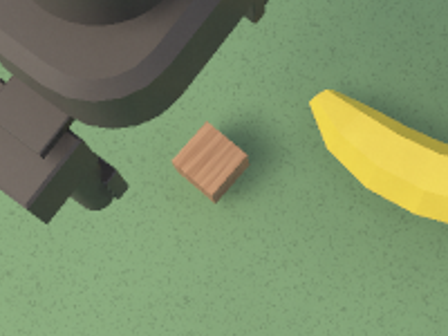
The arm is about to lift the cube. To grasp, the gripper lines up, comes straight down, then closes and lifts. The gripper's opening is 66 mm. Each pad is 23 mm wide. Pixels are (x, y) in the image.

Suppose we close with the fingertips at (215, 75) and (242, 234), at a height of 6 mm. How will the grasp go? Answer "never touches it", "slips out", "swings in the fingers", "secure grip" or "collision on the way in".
secure grip
